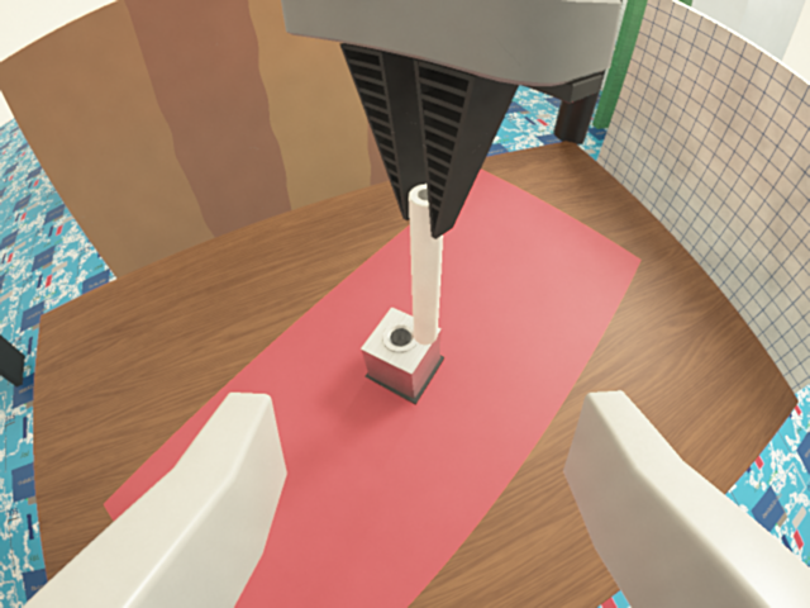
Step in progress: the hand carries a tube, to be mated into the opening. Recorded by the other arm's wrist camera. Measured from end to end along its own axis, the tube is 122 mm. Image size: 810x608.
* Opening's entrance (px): (400, 335)
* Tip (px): (425, 334)
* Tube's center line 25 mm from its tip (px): (425, 314)
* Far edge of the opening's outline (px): (399, 326)
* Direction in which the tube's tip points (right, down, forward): [0.05, 0.56, 0.83]
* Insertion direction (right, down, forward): [0.08, 0.59, 0.81]
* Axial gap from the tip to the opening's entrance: 26 mm
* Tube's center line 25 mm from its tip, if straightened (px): (424, 313)
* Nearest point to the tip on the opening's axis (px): (397, 315)
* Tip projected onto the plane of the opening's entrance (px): (426, 354)
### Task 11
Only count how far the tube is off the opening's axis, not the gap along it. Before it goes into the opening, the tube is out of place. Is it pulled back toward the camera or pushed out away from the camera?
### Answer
Pulled back
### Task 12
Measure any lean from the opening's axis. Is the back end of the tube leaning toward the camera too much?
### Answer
Yes
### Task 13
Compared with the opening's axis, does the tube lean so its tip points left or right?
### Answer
Left
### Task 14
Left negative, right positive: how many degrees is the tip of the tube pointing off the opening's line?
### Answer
-2°
